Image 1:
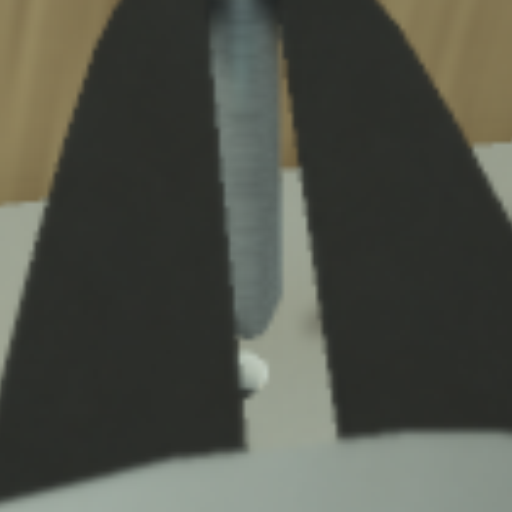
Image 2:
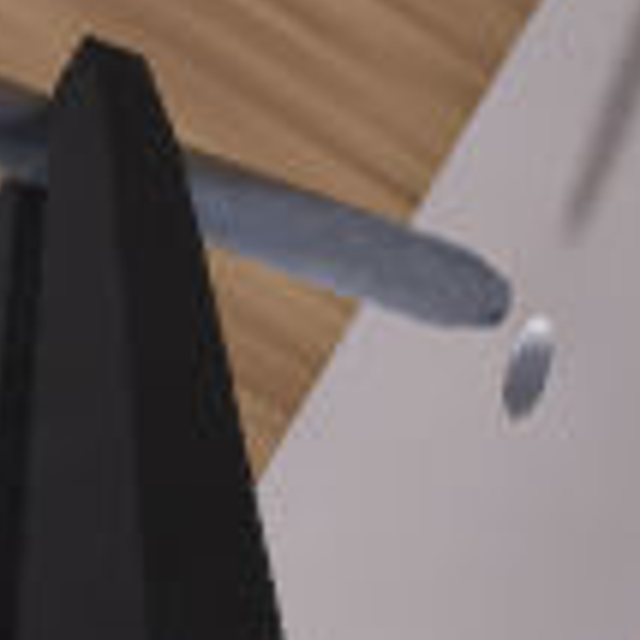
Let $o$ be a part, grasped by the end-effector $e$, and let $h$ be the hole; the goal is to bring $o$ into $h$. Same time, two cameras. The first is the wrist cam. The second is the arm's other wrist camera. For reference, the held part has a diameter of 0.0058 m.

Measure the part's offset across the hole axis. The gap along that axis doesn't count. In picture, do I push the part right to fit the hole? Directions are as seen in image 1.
No
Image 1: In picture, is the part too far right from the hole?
Yes
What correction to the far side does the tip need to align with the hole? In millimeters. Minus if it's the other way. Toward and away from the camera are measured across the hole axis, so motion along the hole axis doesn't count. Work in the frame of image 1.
-2.6
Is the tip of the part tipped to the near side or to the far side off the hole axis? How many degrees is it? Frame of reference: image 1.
far side, 3.4°
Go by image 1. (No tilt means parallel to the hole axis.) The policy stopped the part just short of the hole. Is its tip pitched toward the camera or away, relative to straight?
Its tip is pitched away from the camera.
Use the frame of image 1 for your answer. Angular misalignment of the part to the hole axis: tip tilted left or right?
left
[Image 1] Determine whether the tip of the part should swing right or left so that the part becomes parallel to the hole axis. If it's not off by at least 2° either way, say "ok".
right
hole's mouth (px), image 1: (225, 376)
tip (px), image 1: (247, 325)
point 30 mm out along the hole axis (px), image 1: (179, 55)
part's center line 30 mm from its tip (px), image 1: (241, 7)
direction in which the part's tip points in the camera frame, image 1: [0.03, 0.84, 0.54]
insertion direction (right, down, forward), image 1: [0.12, 0.86, 0.49]
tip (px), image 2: (498, 304)
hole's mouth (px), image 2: (527, 368)
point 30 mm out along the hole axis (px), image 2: (96, 233)
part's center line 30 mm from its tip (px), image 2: (83, 154)
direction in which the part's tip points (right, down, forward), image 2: [0.92, 0.35, 0.19]
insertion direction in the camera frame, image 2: [0.95, 0.31, 0.09]
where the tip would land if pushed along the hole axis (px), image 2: (538, 316)
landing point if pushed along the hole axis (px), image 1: (251, 353)
